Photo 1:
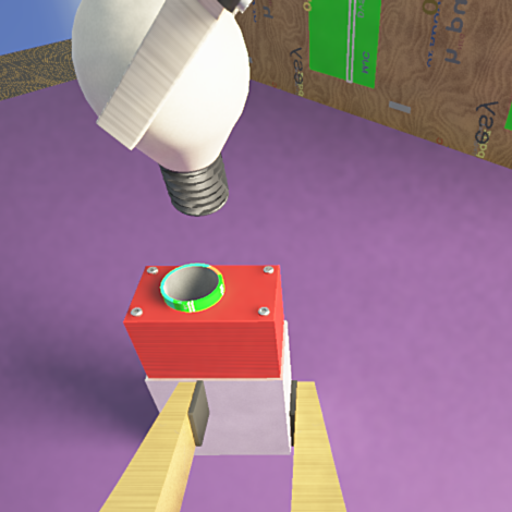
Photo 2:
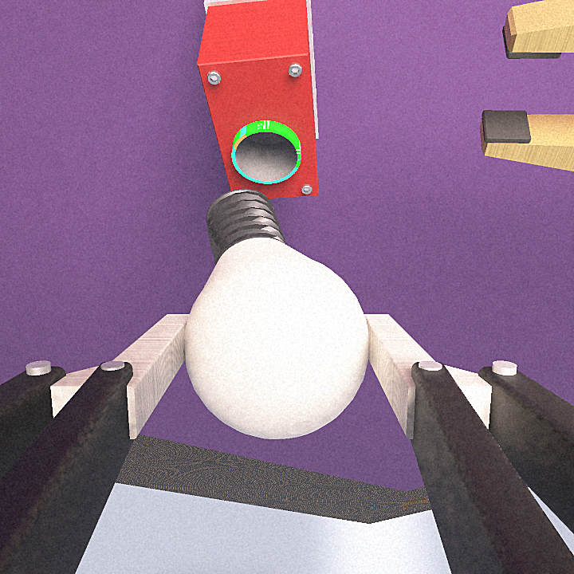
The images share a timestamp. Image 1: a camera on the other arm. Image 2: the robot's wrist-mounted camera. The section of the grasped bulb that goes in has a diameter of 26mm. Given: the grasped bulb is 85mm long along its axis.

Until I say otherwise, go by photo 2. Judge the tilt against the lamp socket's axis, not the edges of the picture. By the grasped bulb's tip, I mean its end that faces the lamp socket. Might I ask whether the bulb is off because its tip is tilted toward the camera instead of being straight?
No
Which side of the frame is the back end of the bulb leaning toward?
Right
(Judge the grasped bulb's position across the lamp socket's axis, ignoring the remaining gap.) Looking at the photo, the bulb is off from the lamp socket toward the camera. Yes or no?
Yes
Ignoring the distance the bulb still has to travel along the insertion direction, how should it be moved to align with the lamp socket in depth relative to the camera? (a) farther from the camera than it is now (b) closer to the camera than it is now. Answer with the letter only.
a
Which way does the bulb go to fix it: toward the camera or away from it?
Away from the camera, 10 mm.
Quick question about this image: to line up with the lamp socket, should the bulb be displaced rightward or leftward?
It should be displaced rightward.
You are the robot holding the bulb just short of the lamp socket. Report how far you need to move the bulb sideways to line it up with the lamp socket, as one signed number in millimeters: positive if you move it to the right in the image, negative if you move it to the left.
+9 mm
